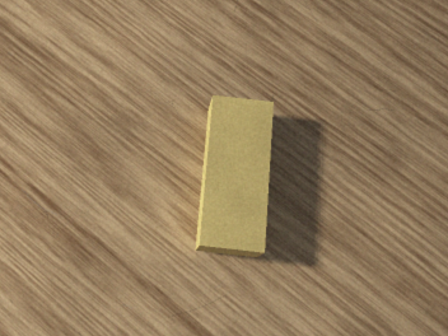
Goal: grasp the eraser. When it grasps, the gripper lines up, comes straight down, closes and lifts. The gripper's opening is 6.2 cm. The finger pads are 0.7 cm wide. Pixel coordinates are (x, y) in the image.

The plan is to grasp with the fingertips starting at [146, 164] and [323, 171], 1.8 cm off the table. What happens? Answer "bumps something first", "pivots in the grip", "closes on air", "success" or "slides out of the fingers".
closes on air
